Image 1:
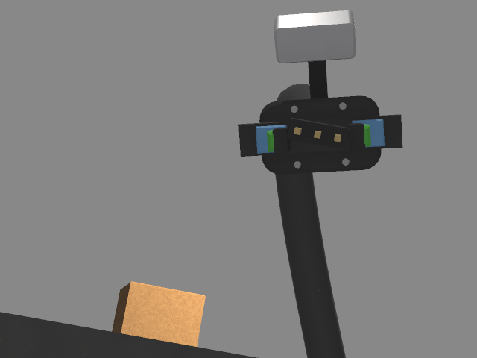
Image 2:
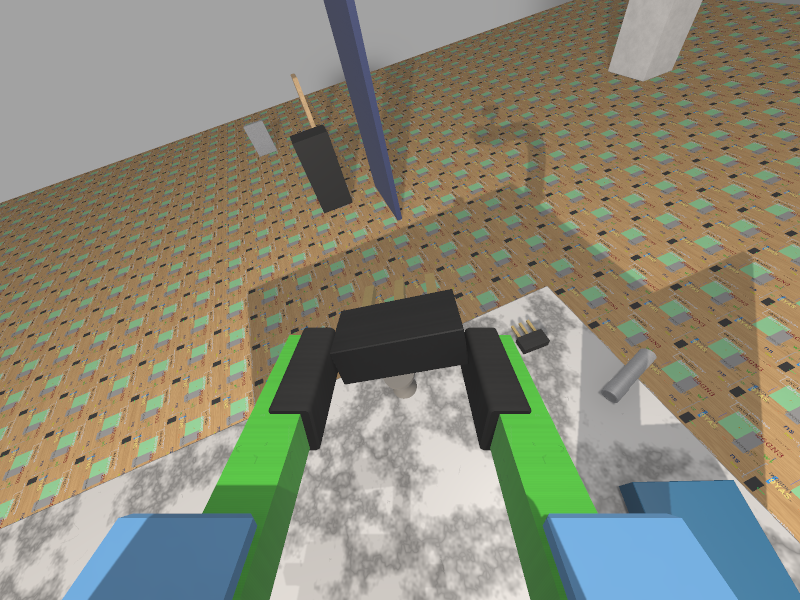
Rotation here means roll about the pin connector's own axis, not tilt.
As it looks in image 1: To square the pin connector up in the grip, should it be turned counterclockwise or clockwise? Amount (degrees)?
counterclockwise, 13°
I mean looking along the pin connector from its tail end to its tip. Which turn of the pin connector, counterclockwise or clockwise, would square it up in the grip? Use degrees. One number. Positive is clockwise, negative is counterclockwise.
13
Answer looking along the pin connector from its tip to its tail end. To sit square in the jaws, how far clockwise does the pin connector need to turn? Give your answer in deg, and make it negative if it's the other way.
-13
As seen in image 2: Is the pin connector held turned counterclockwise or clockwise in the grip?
counterclockwise
